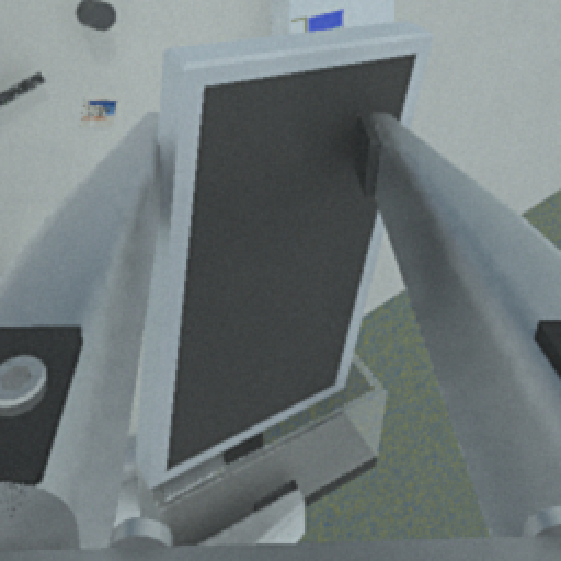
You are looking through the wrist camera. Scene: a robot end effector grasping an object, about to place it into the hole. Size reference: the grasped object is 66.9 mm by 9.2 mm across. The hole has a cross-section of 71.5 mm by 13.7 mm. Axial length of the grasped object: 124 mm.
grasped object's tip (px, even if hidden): (247, 422)
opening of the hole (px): (267, 417)
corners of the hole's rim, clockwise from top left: (148, 450), (348, 356), (374, 388), (165, 495)
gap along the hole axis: 2.6 mm
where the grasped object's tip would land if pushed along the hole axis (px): (247, 428)
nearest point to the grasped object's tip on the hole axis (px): (268, 411)

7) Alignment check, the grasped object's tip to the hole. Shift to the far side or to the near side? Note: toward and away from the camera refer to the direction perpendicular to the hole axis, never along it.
far side

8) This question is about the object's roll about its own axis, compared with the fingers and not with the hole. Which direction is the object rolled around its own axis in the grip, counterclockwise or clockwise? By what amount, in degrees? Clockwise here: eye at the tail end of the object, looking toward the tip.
counterclockwise, 29°

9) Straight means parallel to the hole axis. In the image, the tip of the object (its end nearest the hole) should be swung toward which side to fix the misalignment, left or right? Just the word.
right

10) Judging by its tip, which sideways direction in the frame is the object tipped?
Left

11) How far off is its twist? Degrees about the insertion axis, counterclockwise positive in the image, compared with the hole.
+3

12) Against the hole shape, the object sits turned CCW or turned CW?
CCW

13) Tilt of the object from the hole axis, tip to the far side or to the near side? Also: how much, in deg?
far side, 1°
